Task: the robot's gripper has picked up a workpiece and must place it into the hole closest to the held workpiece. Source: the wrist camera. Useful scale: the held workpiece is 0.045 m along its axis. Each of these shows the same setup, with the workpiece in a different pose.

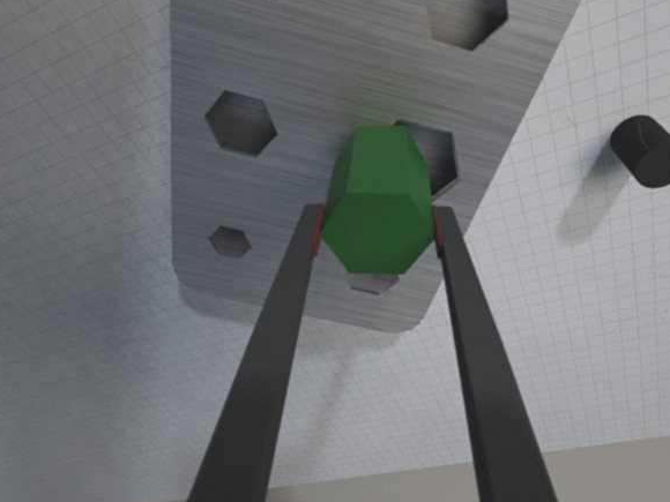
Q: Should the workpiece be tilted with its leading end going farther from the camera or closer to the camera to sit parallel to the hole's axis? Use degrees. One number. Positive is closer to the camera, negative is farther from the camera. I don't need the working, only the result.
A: 0.0
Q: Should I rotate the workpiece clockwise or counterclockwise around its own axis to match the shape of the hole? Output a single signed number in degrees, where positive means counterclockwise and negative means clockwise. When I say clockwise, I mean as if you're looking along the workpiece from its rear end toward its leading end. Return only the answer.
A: -14.6
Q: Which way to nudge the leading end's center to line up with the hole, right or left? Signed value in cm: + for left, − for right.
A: -1.08

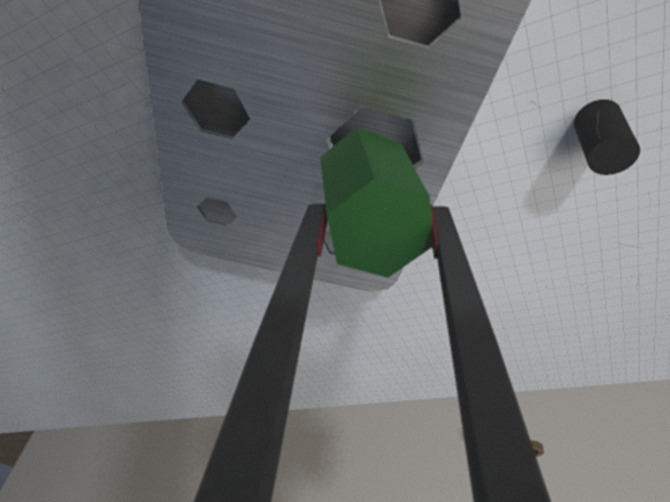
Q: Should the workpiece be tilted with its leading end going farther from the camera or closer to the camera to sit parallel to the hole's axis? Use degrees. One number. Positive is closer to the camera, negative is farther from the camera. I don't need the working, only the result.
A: 16.7
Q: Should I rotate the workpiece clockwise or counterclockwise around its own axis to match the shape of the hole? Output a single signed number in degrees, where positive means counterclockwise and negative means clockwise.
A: 9.3
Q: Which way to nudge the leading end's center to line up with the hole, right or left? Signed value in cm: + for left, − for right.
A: -0.34
